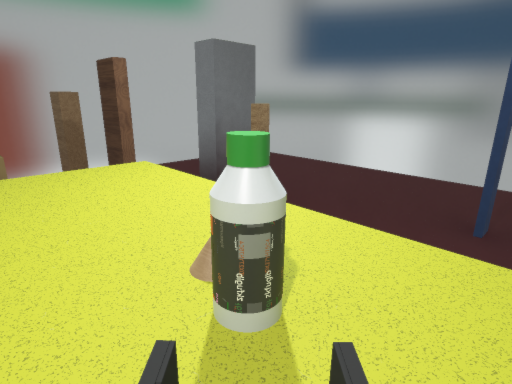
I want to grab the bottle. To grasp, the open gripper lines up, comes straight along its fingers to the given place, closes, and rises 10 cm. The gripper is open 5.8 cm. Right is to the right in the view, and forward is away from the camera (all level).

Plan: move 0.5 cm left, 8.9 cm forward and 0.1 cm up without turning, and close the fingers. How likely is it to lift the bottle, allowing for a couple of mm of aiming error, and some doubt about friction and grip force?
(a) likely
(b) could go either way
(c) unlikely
c
